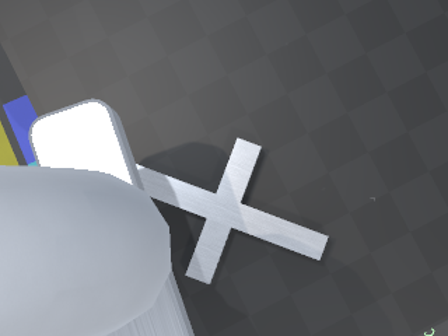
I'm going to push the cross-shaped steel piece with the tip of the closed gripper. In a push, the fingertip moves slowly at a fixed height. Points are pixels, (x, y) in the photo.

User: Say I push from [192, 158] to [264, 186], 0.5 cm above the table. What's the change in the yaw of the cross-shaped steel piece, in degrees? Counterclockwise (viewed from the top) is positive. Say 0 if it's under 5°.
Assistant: -33
